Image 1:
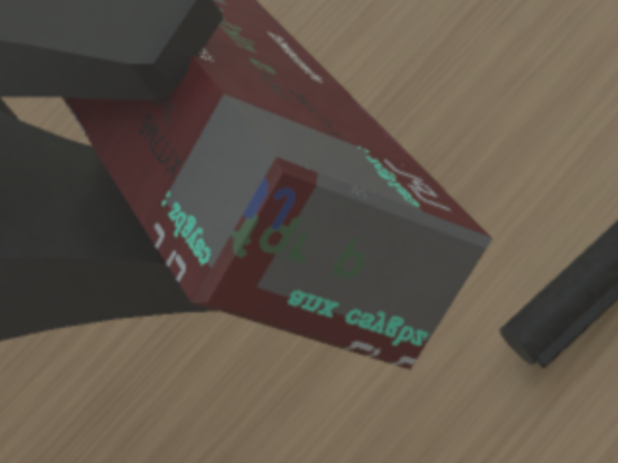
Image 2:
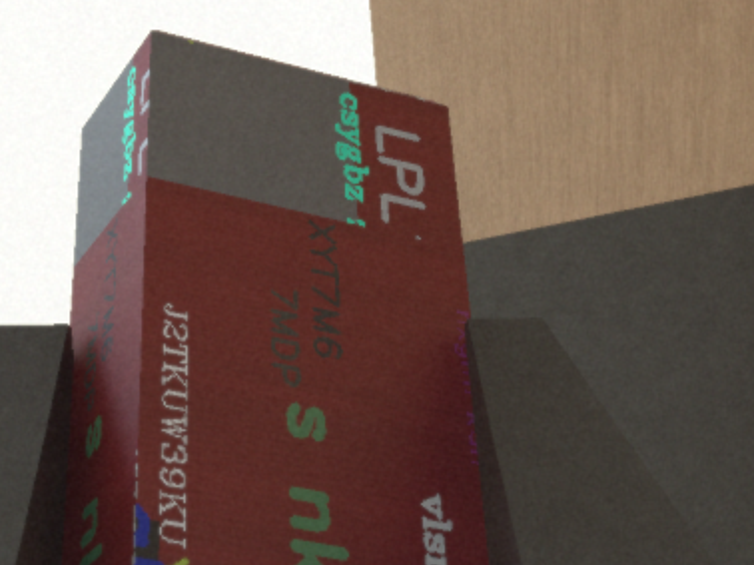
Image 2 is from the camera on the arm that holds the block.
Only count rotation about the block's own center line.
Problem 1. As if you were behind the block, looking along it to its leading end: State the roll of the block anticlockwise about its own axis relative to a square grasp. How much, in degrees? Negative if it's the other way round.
-27
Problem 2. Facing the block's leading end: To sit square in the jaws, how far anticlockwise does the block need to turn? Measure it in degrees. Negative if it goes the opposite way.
-27
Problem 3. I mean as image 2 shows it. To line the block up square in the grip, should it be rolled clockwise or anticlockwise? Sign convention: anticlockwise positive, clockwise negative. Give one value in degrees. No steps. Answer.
+27
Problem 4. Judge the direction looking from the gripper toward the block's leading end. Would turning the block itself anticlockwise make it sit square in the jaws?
Yes
